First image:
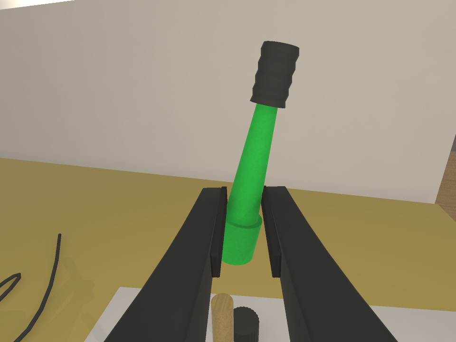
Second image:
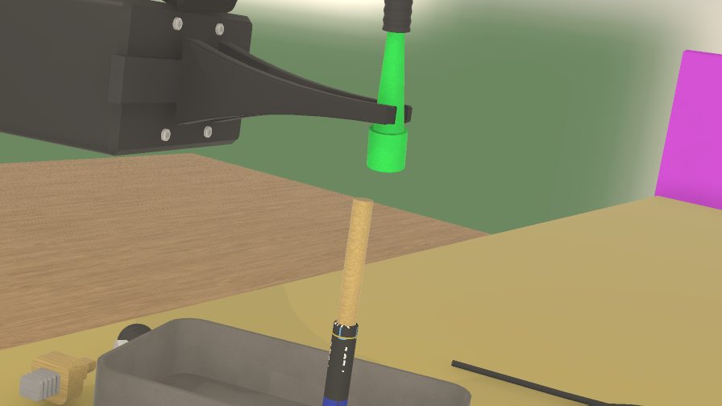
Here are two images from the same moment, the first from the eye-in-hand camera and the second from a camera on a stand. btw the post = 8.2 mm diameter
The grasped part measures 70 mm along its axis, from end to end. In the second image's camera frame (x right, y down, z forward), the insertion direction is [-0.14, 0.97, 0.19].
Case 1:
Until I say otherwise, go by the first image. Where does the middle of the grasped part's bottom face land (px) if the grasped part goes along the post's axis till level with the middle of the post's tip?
(233, 284)
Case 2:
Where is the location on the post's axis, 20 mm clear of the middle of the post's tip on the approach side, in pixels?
(220, 257)
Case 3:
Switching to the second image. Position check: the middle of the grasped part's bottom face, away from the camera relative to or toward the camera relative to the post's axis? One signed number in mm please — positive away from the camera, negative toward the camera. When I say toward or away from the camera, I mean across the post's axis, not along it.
-6.3
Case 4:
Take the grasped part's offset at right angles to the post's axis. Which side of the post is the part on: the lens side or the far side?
the lens side
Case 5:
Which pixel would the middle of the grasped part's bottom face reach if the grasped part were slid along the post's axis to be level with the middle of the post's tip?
(380, 205)
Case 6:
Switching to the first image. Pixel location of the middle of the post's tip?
(222, 302)
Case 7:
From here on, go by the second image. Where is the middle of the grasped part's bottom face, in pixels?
(385, 166)
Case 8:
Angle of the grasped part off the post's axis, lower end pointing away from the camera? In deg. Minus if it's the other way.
+11
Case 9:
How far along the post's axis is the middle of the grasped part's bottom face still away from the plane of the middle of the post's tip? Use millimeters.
15.8 mm
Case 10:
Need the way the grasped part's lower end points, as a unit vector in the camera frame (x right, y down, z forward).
[-0.06, 0.93, 0.37]
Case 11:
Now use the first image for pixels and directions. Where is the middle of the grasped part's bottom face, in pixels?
(232, 251)
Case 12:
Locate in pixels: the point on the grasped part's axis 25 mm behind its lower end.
(246, 191)
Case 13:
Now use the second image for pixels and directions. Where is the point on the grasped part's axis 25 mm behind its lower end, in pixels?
(390, 105)
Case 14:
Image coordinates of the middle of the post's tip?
(363, 199)
